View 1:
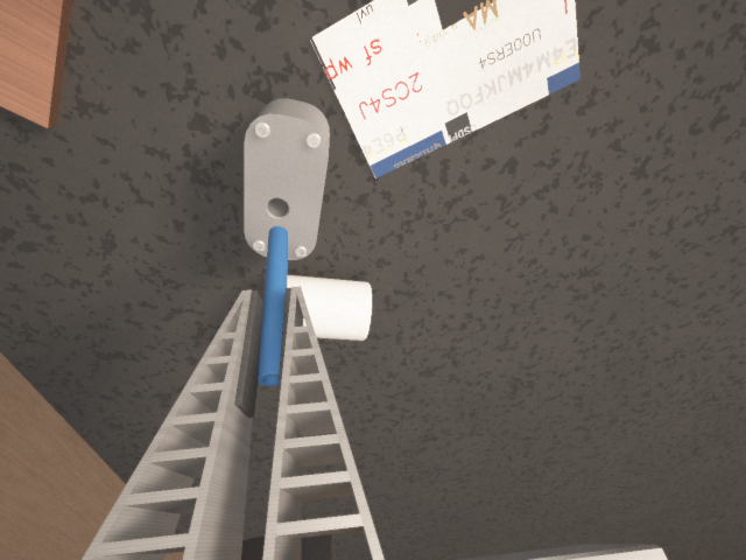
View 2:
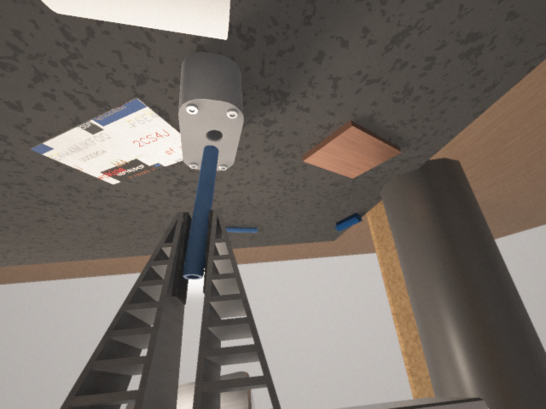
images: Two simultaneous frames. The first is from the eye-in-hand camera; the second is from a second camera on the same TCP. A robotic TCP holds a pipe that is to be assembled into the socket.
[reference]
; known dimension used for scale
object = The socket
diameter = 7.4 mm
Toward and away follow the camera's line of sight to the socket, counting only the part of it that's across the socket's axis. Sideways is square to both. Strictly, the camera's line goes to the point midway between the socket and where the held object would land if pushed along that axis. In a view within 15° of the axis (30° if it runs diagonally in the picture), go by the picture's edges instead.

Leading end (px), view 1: [278, 233]
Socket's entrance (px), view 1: [277, 208]
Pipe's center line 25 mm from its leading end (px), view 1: [276, 286]
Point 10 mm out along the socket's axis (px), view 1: [273, 221]
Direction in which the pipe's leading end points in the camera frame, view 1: [-0.16, -0.72, 0.68]
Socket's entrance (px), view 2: [214, 136]
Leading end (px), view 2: [211, 150]
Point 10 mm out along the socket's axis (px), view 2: [215, 154]
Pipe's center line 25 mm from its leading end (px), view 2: [204, 198]
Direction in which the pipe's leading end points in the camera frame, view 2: [-0.02, -0.85, 0.53]
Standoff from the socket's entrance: 11.0 mm
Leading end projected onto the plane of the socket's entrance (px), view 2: [211, 130]
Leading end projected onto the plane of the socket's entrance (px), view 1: [282, 219]
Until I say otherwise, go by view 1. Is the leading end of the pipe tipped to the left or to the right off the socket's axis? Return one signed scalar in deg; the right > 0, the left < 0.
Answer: -7.7
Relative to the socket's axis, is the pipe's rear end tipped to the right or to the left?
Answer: Right
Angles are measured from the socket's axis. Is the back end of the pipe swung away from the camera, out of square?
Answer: Yes
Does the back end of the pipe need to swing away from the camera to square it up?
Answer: No
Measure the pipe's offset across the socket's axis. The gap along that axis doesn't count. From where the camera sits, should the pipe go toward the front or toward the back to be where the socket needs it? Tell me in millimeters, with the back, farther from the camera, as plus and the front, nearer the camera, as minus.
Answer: -3.5 mm
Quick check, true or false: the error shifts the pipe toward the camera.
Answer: False
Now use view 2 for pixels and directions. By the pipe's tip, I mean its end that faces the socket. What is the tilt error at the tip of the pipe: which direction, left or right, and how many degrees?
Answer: Right, 5.9°
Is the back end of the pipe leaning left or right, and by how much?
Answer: Left, 5.9°
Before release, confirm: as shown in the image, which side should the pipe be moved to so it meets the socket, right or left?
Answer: Right
